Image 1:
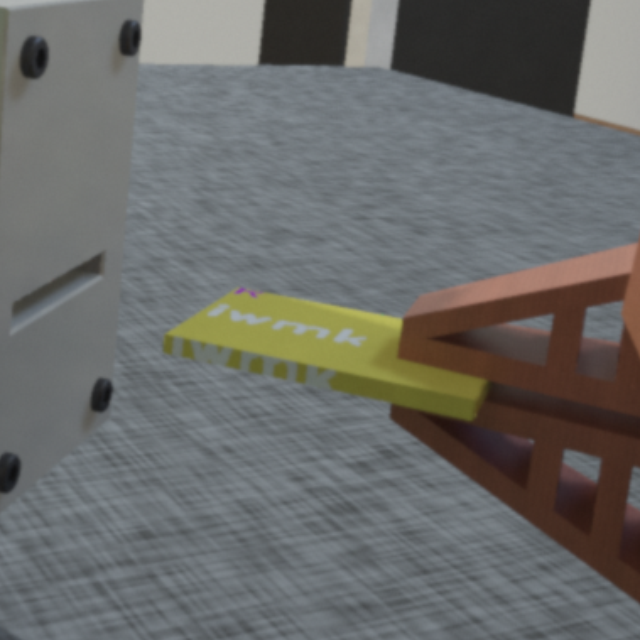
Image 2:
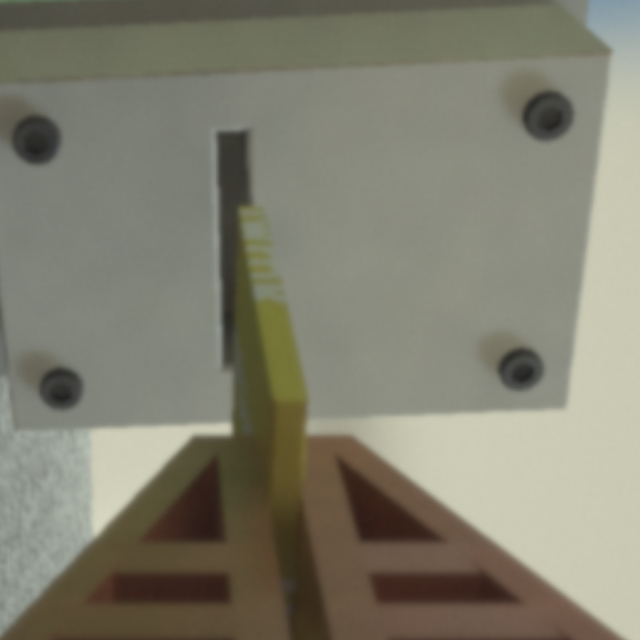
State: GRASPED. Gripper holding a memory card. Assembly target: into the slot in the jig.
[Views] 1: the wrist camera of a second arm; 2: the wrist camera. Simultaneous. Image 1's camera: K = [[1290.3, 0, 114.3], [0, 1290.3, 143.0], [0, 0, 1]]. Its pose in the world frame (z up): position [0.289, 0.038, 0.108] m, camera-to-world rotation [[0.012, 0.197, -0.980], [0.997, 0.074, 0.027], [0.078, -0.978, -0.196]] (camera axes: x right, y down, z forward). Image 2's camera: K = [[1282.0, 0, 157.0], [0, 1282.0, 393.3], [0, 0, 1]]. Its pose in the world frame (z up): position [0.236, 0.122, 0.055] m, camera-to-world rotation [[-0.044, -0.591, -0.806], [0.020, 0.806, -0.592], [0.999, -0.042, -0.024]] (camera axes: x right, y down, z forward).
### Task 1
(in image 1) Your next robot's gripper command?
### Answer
Turn the memory card 2.8 degrees counterclockwise, as seen from its tail end. Then slide it straight in.
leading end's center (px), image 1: (201, 317)
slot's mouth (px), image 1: (61, 289)
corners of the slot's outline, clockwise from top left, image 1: (13, 305), (104, 253), (102, 275), (12, 330)
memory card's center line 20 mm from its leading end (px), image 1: (377, 353)
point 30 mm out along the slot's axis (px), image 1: (309, 341)
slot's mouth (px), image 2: (234, 255)
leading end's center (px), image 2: (246, 338)
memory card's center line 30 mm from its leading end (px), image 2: (278, 545)
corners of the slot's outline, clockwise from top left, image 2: (215, 132), (247, 130), (251, 366), (222, 368)
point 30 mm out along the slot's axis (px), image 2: (254, 414)
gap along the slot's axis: 17.5 mm
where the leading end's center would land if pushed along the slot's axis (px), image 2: (235, 255)
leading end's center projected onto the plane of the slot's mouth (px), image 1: (61, 288)
